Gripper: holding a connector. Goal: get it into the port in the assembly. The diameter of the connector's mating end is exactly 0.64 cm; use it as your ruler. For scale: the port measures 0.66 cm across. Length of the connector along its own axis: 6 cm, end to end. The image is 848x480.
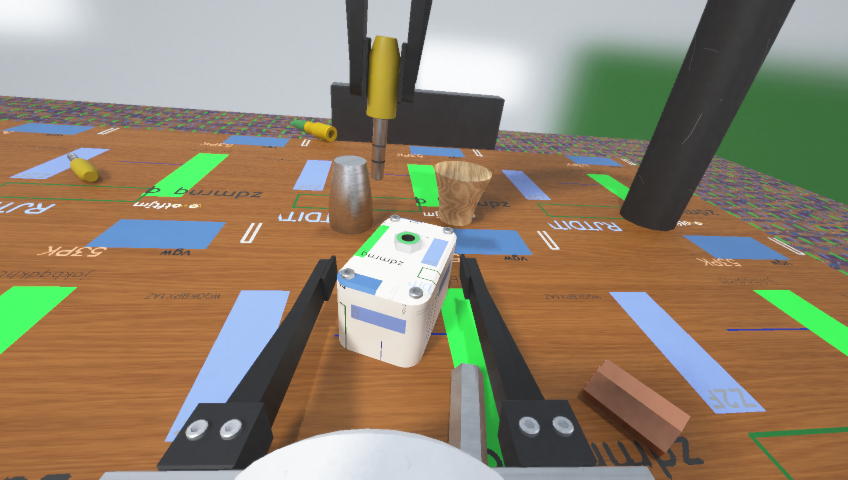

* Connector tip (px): (376, 178)
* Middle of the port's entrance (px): (408, 237)
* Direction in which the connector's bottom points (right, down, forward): [-0.12, 0.84, 0.53]
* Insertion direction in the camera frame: [-0.09, 0.85, 0.52]
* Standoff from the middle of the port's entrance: 20 mm
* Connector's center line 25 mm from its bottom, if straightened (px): (378, 126)
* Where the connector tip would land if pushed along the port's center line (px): (375, 215)

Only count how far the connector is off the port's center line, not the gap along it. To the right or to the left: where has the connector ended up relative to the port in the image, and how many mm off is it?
To the left, 17 mm

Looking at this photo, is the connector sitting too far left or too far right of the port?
It's sitting too far left.

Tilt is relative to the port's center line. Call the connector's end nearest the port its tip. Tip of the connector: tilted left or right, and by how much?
Left by 2°

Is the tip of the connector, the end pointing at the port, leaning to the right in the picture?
No

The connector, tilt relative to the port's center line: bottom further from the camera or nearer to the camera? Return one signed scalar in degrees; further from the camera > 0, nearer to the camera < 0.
+1

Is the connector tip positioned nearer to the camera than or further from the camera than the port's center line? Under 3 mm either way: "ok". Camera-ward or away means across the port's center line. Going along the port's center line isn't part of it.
Further

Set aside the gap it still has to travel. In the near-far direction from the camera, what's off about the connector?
It's too far from the camera.
